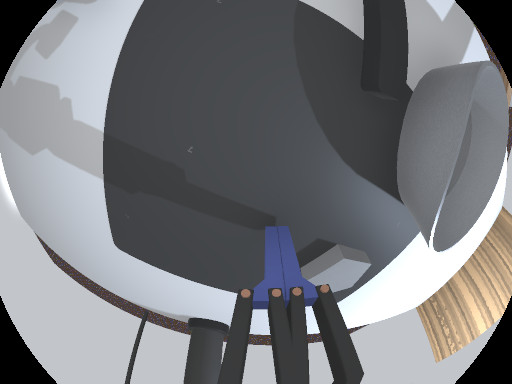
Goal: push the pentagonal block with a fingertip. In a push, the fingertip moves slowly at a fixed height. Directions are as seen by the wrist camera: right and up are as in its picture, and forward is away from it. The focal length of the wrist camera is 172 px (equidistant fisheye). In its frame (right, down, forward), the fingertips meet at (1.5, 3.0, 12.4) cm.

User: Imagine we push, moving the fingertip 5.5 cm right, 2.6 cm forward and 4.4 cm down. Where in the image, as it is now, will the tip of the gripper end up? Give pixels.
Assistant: (326, 266)

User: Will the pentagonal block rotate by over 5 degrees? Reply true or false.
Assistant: false
